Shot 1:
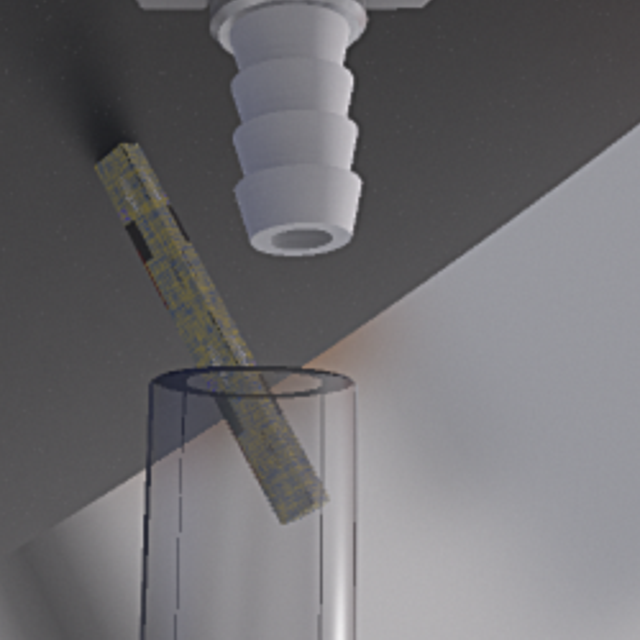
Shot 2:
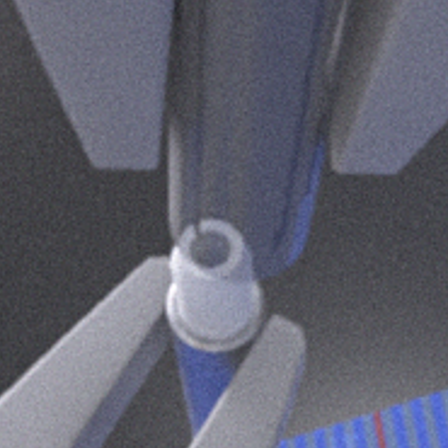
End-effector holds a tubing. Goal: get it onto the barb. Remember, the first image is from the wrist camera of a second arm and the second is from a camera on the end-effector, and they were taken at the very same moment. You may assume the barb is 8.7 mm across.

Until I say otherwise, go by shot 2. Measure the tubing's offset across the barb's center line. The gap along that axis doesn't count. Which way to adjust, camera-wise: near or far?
Far.
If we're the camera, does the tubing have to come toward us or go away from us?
away from us
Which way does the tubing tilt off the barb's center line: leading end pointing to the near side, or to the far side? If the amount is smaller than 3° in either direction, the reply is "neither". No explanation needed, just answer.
neither
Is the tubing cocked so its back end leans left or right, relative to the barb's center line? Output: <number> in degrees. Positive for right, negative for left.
+4
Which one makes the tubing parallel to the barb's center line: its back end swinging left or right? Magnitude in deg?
Left, 4°
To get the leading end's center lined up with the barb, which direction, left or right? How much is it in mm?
Left, 3.2 mm
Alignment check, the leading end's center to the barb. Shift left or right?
Left
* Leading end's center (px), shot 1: (253, 383)
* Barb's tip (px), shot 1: (301, 239)
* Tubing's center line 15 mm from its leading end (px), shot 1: (249, 612)
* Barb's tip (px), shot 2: (210, 249)
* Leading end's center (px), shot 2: (239, 220)
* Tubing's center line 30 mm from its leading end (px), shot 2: (257, 43)
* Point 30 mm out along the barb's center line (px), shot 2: (194, 104)
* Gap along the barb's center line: 9.7 mm
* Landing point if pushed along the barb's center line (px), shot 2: (242, 259)
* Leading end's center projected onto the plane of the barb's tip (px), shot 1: (248, 243)
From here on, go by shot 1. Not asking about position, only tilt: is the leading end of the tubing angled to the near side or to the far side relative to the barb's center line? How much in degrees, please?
Near side, 3°
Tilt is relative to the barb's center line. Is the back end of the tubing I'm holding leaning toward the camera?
No.
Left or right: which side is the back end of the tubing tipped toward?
Left
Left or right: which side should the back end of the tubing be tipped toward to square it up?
Right
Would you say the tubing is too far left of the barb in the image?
Yes
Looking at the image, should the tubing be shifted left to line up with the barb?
No
